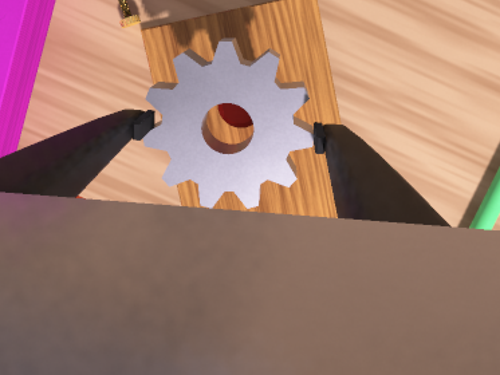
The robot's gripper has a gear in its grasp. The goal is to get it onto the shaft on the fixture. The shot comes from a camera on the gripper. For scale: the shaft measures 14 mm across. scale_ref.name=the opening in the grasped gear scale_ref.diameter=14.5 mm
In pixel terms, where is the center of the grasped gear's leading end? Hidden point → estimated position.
(231, 120)

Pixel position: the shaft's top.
(240, 105)

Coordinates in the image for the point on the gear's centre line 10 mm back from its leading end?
(228, 127)

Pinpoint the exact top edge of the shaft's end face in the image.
(240, 86)

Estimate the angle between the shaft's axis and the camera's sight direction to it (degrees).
5°

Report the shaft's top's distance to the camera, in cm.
18.0 cm

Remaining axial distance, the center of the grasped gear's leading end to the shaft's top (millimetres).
Hard to tell when looking along the axis: roughly 0 to 9 mm. A look from the side would settle it.

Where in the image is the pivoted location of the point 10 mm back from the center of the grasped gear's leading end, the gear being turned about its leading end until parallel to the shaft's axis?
(228, 123)

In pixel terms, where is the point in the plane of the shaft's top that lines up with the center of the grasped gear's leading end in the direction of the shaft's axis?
(232, 119)

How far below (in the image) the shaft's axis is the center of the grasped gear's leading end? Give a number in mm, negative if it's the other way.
+4.1

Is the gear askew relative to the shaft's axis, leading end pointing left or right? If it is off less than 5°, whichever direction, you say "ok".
ok

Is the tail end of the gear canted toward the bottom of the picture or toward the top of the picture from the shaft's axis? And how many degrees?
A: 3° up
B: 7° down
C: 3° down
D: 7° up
B
